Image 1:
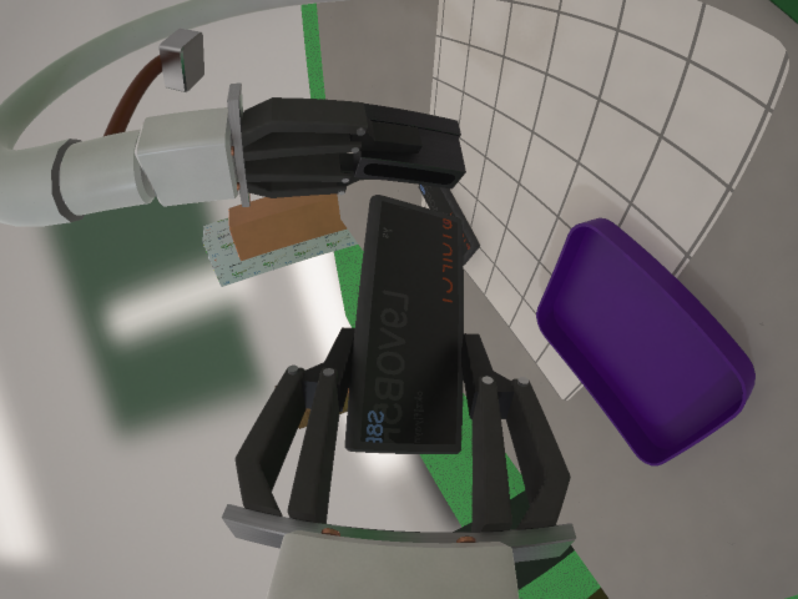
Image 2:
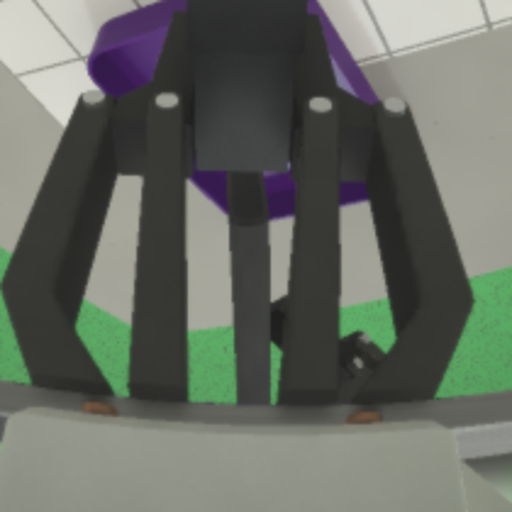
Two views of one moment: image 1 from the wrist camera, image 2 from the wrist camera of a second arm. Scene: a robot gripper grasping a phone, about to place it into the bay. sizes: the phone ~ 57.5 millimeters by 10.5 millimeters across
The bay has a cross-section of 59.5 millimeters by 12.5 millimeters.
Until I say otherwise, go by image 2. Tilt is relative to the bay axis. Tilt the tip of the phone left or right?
Right
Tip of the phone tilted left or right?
Left
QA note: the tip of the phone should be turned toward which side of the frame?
Right
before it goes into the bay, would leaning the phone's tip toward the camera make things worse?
no
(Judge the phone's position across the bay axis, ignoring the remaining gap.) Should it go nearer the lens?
Yes
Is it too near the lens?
No
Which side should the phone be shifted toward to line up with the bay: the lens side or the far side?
the lens side
